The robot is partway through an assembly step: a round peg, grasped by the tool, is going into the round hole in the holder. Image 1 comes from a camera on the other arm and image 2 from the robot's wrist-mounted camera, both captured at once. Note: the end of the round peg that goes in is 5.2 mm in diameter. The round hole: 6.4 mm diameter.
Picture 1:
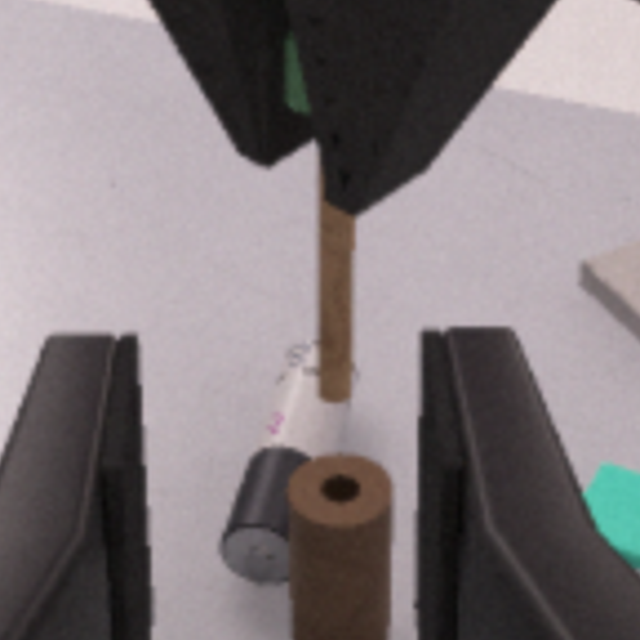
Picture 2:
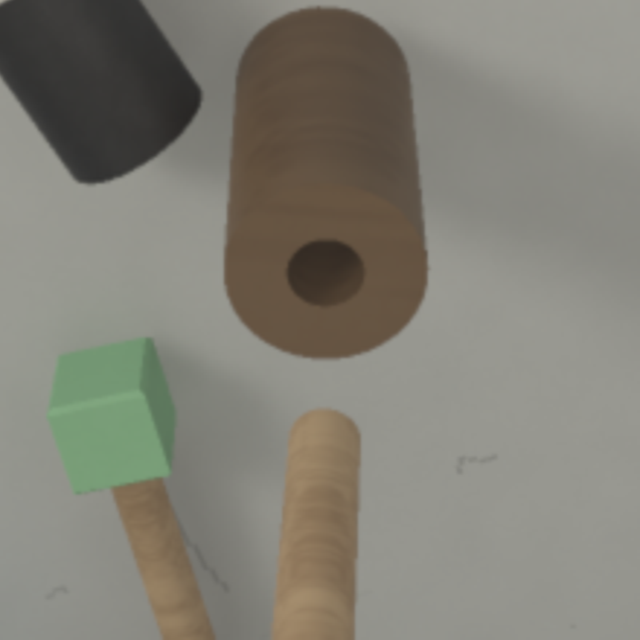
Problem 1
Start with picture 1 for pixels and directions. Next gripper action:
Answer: Swing the round peg's rear end 4 degrees towards the camera, pivoting on its tip. Move the round peg 1.0 mm right and 0.7 mm away from the camera. Then slide it straight in.
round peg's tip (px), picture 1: (334, 393)
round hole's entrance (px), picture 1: (340, 488)
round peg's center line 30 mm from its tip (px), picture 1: (336, 219)
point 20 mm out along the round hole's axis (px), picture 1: (340, 391)
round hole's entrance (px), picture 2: (325, 273)
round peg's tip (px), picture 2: (324, 439)
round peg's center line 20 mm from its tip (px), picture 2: (314, 619)
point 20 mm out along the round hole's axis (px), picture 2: (327, 425)
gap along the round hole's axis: 20.1 mm
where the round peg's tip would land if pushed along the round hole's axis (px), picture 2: (323, 285)
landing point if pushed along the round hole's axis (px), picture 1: (334, 492)
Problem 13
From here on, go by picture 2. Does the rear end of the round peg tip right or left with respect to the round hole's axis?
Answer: left
